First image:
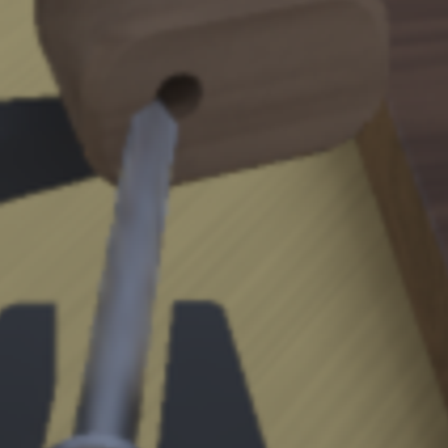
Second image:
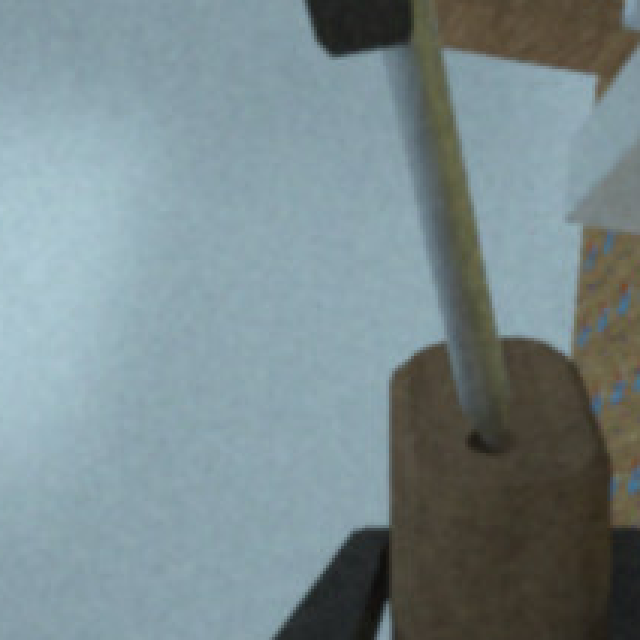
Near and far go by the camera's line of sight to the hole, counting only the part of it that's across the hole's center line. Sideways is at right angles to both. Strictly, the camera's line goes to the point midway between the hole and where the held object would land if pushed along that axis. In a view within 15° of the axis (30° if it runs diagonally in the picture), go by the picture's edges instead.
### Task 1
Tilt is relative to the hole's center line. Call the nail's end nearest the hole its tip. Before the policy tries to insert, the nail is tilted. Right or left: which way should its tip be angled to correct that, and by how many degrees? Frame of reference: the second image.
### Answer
Left, 9 degrees
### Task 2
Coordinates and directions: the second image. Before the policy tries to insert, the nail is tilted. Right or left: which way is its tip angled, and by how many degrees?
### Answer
Right, 9 degrees
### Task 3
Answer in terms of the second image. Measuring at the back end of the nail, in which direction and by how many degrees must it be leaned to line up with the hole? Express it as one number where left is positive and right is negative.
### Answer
-9°
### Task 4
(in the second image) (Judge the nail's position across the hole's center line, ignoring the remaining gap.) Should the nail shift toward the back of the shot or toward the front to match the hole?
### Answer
Toward the back
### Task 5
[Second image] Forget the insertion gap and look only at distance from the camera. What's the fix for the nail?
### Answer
Move it away from the camera.
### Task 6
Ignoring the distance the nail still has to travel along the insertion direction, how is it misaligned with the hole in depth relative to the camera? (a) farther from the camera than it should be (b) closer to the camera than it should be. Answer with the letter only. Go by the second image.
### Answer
b
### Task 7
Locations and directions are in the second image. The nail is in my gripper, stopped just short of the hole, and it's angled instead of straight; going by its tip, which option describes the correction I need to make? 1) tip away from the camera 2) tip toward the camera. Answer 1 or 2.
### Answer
2
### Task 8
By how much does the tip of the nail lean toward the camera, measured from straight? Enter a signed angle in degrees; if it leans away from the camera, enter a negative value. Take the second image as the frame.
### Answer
-20°
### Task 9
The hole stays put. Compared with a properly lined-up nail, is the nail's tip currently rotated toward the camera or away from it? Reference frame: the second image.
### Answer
The tip is rotated 20° away from the camera.
